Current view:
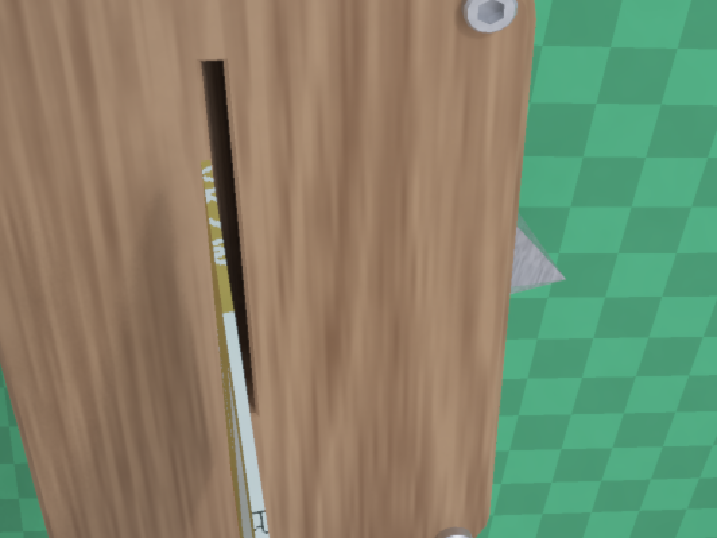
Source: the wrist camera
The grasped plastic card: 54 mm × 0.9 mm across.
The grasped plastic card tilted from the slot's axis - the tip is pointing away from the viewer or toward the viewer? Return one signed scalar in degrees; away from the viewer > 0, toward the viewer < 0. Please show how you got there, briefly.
If it were straight, the grasped plastic card would be seen about 48° from end-on
It's seen about 53° from end-on
Its rear end leans 53 - 48 = 5° away from the viewer, so its tip points toward the viewer
Answer: -5
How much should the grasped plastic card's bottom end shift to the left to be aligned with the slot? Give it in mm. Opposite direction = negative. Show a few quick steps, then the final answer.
Tip at (221, 336), slot at (231, 260)
Gap along the axis ≈ 9.6 mm
Pushed straight in, it lands at (222, 273)
Its miss has a component of 9.0 px to the left
Scale that way ≈ 8.63 px/mm
Offset = 9.0 / 8.63 = 1.0 mm
Answer: -1.0
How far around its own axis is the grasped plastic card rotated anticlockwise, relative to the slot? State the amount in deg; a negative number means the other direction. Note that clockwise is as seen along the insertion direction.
-1
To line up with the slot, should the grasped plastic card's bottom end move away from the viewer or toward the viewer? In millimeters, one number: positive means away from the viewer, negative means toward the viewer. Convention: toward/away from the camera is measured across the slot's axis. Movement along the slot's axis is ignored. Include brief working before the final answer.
Tip at (221, 336), slot at (231, 260)
Gap along the axis ≈ 9.6 mm
Pushed straight in, it lands at (222, 273)
Its miss has a component of 12.5 px away from the viewer
Scale that way ≈ 6.27 px/mm
Offset = 12.5 / 6.27 = 2.0 mm
Answer: -2.0
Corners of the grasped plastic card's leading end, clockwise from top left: (201, 170), (210, 169), (237, 463), (230, 464)
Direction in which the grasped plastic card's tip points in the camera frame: [-0.21, -0.61, 0.76]
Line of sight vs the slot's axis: 44°
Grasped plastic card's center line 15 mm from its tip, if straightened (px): (220, 453)
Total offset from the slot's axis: 2.2 mm
